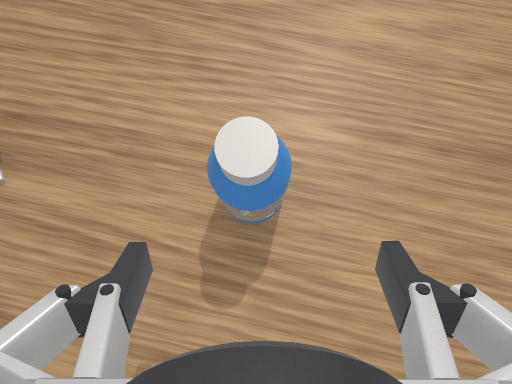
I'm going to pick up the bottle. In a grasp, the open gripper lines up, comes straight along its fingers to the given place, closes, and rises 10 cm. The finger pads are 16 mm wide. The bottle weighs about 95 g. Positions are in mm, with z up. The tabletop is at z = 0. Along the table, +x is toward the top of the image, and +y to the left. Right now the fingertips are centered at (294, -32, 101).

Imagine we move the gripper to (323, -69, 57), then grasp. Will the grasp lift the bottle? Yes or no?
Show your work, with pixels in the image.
Open fingertips: (244, 204) and (417, 203)
Their height above the table: 57 mm
Way in: a finger hits the bottle at (242, 206).
Answer: No
